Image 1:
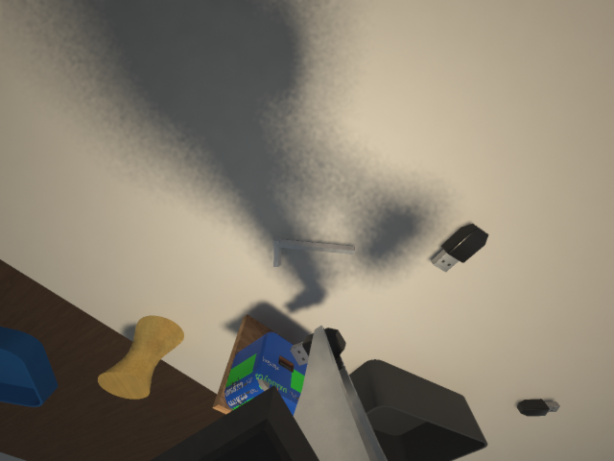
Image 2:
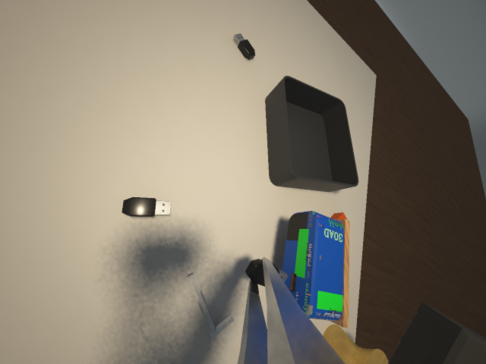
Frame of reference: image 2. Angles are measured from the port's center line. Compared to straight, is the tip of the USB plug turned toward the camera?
No
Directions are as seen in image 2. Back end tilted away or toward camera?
toward
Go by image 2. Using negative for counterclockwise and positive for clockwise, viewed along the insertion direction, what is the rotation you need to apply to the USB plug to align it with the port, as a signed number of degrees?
-25°
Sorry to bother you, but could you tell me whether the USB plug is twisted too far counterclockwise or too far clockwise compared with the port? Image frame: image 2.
Clockwise
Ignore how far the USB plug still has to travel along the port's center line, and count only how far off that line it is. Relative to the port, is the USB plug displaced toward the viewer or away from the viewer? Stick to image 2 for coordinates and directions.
Away from the viewer
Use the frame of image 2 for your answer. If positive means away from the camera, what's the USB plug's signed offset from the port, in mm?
+2 mm
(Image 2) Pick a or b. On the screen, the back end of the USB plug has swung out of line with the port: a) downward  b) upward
b
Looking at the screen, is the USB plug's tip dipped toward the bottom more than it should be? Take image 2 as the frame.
Yes
